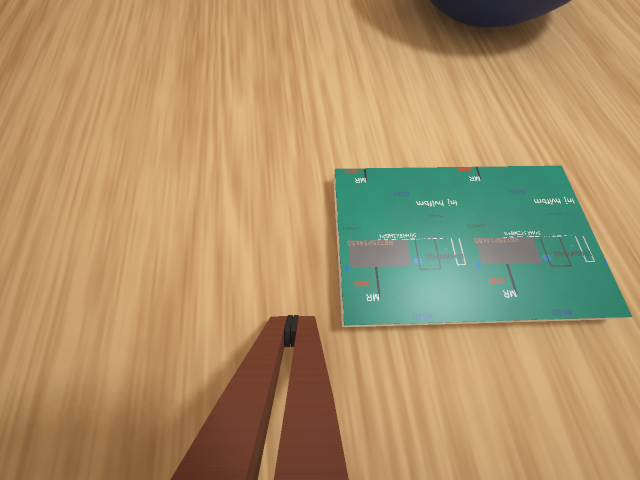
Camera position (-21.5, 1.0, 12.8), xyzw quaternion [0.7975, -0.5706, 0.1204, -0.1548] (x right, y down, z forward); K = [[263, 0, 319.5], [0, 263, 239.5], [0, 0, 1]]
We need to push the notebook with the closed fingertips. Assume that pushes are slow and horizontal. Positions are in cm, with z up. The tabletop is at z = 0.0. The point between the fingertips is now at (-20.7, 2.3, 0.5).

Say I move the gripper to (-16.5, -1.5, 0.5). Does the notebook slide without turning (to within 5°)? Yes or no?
Yes
